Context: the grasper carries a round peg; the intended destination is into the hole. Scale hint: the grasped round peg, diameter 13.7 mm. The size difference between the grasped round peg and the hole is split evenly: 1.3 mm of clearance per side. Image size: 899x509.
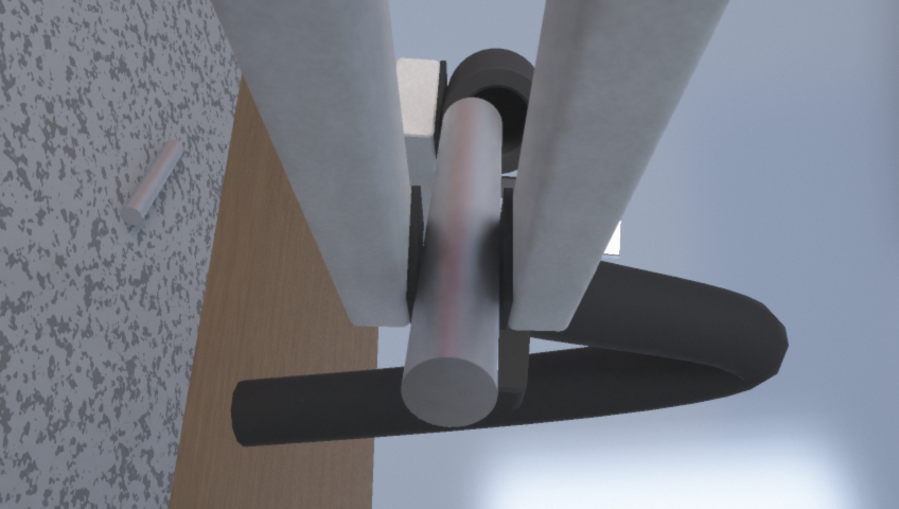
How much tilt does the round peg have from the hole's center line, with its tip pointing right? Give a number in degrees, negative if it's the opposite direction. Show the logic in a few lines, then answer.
Tip at [472, 125]
50 mm back along its center line: [461, 247]
If it were straight, that would be at [467, 197]
The difference has a component of 5.9 px left
At about 5.67 px/mm, that's 5.9 / 5.67 = 1.0 mm
Its rear end leans asin(1.0 / 50) = 1° that way, so its tip points right
So: 1
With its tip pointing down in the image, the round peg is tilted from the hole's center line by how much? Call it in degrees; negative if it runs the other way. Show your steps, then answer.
Tip at [472, 125]
50 mm back along its center line: [461, 247]
If it were straight, that would be at [467, 197]
The difference has a component of 51.9 px down in the image
At about 5.29 px/mm, that's 51.9 / 5.29 = 9.8 mm
Its rear end leans asin(9.8 / 50) = 11° that way, so its tip points up in the image
So: -11
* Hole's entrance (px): [496, 122]
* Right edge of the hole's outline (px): [530, 122]
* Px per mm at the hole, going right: 4.2
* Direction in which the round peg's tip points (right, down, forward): [0.06, -0.57, 0.82]
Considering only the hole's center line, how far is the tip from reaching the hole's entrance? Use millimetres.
Hard to tell when looking along the axis: probably 1 to 21 mm. A look from the side would help.
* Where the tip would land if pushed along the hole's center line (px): [472, 118]
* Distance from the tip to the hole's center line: 5.7 mm
